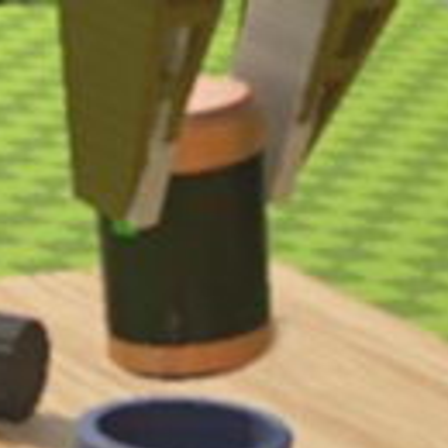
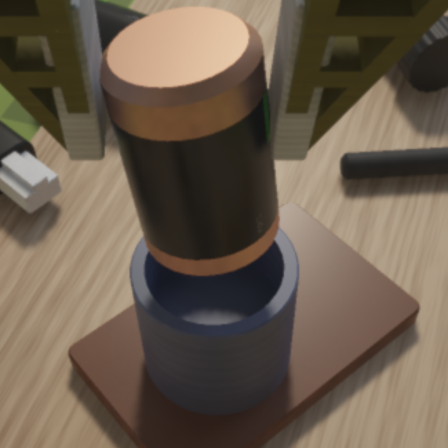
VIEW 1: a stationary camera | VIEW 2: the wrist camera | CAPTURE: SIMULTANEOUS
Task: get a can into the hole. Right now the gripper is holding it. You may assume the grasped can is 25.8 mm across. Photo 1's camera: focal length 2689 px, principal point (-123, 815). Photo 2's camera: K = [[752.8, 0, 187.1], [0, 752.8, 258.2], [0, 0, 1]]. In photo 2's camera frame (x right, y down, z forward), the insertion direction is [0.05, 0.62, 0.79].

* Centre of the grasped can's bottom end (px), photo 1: (190, 358)
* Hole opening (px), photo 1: (184, 427)
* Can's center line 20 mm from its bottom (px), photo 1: (182, 232)
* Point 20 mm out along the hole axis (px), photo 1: (193, 302)
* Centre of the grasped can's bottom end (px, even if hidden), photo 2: (212, 231)
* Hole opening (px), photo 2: (213, 265)
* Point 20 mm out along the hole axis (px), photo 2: (211, 198)
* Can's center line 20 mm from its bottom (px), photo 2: (197, 150)
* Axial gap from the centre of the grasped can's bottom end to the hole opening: 11.2 mm
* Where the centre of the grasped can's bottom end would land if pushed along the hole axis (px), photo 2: (213, 266)
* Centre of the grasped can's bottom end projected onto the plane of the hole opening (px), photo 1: (185, 427)

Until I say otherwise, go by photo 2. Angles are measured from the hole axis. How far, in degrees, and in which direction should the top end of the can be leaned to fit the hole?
6° to the right

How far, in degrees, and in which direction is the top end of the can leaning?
6° to the left

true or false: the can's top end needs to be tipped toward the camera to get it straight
true

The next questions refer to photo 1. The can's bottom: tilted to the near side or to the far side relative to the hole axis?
Far side

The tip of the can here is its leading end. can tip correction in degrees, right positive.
-7
